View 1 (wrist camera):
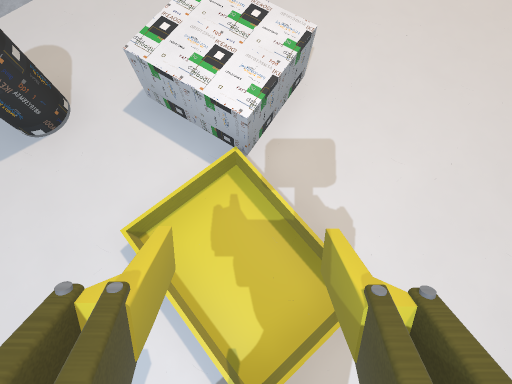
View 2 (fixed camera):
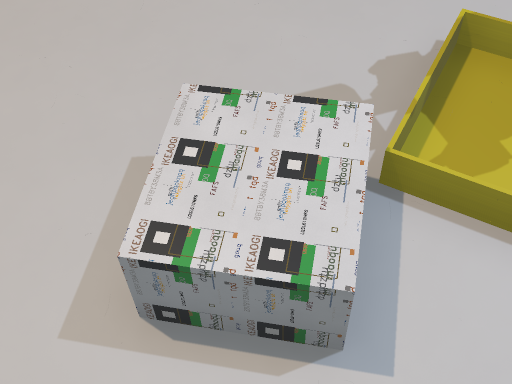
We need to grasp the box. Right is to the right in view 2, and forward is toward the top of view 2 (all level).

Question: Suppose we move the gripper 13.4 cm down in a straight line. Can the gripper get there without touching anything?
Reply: Yes
